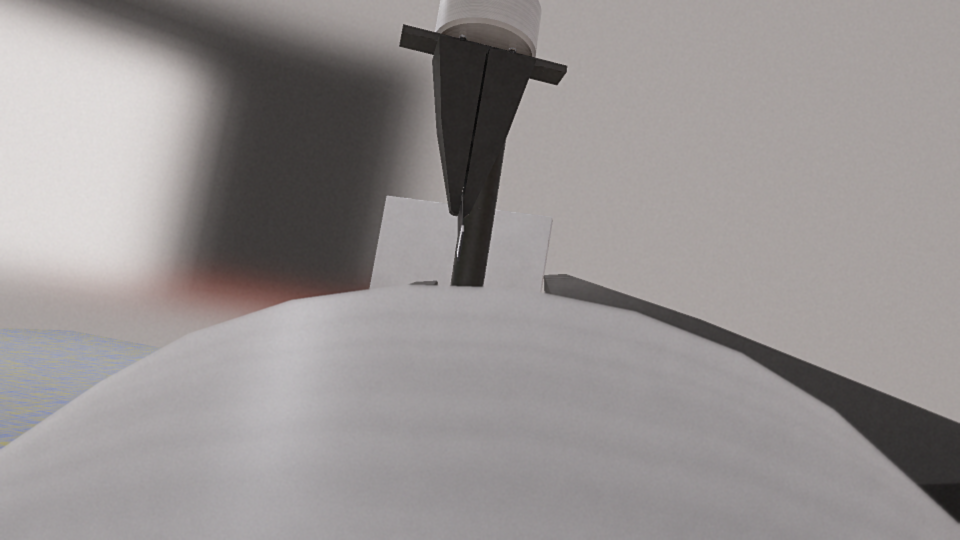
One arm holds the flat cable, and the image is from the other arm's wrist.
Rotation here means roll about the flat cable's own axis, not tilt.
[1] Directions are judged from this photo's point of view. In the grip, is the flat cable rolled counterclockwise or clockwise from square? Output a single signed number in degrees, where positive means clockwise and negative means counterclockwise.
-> -5
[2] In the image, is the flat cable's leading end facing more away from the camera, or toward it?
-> Toward
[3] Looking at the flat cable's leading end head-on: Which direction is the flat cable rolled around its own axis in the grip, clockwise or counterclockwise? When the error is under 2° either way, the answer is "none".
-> Counterclockwise
